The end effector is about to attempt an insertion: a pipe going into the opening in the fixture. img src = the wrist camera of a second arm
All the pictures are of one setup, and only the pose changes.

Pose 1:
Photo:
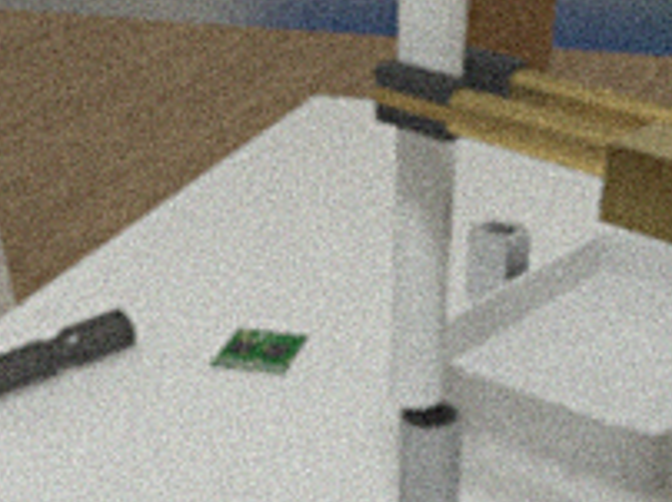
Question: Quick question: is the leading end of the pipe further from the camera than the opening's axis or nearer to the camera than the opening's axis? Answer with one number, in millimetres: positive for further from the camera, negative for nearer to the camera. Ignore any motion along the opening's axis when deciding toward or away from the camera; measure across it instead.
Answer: -8.8

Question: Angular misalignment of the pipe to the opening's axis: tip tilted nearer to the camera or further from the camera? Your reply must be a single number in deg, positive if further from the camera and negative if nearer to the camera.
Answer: 3.0

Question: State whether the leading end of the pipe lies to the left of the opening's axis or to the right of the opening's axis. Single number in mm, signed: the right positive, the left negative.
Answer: -4.6
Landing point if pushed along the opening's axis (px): (414, 429)
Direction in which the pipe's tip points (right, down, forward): [-0.05, 0.79, 0.61]

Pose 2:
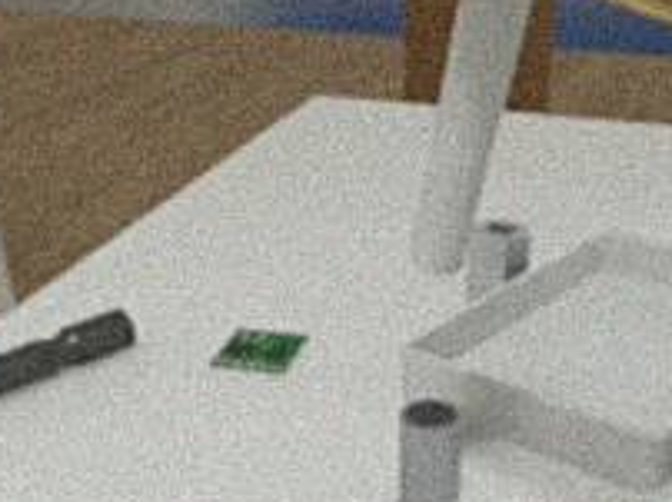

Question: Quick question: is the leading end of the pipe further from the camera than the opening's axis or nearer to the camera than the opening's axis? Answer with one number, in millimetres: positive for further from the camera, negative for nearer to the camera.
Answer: -2.4

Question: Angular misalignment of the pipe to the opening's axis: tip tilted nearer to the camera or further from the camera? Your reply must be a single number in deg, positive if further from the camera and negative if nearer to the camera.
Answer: 14.5

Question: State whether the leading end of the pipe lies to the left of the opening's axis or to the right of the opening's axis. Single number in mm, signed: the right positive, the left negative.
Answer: 0.1
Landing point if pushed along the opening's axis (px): (431, 418)
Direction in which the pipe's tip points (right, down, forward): [-0.19, 0.64, 0.75]

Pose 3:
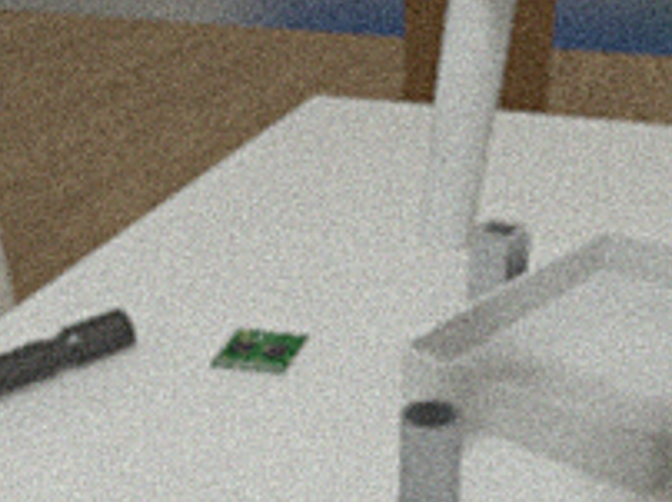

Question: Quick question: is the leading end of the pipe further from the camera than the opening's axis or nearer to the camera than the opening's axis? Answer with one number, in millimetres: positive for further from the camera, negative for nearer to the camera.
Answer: -1.5

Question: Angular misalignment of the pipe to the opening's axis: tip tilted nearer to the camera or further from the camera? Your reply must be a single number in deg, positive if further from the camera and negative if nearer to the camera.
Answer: 2.8

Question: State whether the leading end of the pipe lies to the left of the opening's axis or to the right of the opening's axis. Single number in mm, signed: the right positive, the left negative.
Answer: 2.2
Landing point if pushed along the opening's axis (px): (438, 417)
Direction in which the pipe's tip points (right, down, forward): [-0.14, 0.78, 0.61]

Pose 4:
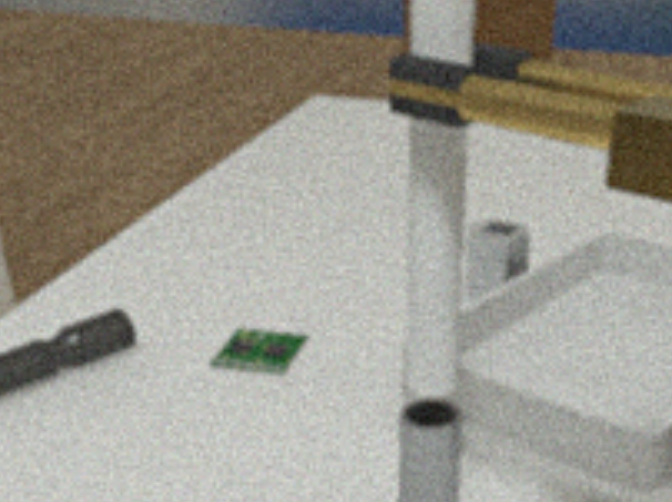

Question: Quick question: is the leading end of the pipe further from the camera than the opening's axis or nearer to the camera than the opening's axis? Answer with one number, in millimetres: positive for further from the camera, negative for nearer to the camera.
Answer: 0.0

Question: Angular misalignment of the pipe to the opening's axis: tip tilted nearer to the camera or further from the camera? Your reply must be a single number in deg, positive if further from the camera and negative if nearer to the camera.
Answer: 0.0

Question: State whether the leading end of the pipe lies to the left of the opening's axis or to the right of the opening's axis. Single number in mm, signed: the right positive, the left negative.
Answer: 0.0
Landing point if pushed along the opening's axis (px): (431, 414)
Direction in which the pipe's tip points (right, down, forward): [-0.02, 0.82, 0.57]

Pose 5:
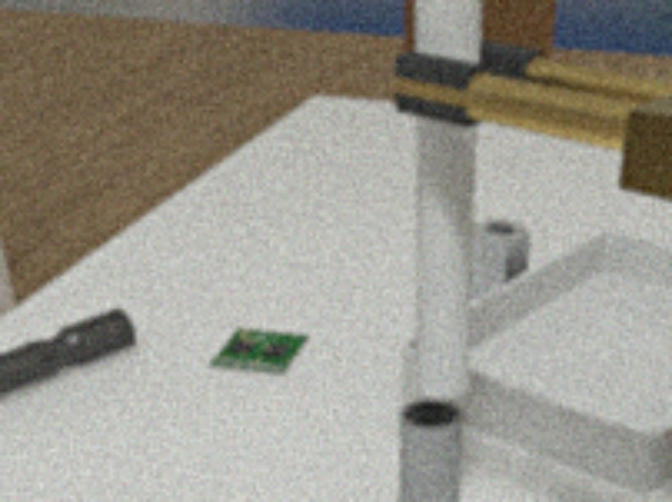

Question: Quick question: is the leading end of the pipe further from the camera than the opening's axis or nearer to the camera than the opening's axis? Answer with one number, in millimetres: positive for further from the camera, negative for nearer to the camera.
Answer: -3.4

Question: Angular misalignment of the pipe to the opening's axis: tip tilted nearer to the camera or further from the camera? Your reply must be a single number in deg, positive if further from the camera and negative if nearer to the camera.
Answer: 1.2

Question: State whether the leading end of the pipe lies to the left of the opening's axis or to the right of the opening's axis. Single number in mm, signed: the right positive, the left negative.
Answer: 3.0
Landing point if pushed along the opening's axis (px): (441, 420)
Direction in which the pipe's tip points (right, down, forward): [-0.01, 0.81, 0.59]

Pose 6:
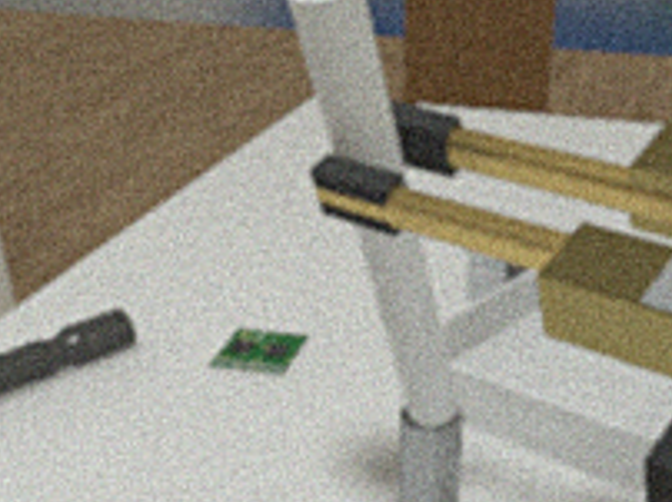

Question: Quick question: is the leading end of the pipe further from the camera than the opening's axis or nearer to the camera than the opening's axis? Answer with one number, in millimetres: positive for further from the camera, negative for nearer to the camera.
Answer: -1.8

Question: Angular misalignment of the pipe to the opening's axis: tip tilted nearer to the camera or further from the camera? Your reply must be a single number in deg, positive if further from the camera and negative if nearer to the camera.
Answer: 17.6

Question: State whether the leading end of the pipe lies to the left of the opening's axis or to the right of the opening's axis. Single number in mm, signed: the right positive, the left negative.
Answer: 0.6
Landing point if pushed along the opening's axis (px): (433, 417)
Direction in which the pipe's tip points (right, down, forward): [0.18, 0.60, 0.78]

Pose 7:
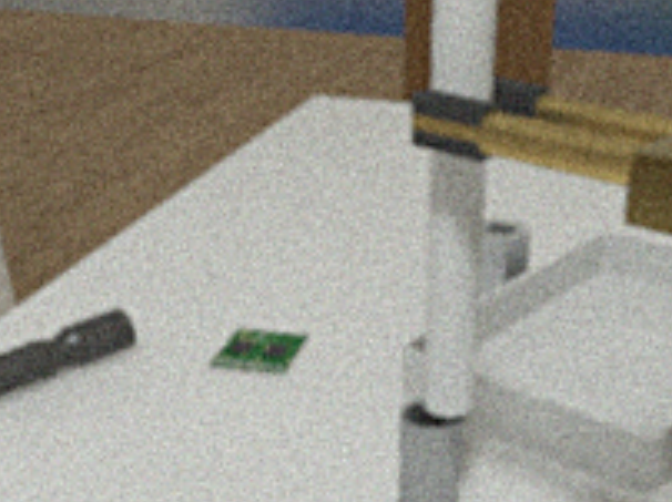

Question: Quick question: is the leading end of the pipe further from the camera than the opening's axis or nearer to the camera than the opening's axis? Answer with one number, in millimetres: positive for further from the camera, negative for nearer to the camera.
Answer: 3.4

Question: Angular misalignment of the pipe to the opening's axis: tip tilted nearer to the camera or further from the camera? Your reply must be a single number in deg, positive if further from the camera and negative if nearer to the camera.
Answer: 0.1

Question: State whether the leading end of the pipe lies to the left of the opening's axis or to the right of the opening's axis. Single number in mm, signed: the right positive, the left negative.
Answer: 5.1
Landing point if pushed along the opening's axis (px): (448, 408)
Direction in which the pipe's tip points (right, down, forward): [-0.03, 0.82, 0.57]

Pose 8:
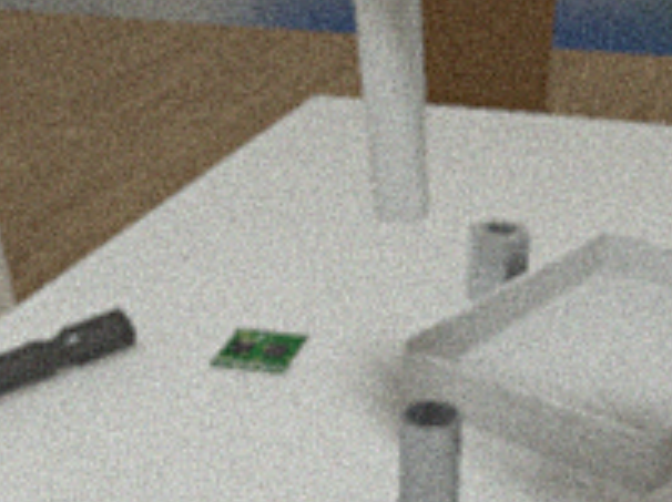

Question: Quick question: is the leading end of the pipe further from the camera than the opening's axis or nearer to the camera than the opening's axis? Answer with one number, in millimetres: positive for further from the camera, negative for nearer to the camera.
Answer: 3.1

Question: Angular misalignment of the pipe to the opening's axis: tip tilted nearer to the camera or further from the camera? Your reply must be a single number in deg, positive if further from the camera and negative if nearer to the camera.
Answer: 5.6

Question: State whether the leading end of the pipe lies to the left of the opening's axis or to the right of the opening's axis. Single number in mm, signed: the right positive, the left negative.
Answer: -8.9
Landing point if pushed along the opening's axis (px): (401, 408)
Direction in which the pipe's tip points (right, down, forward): [0.05, 0.76, 0.65]
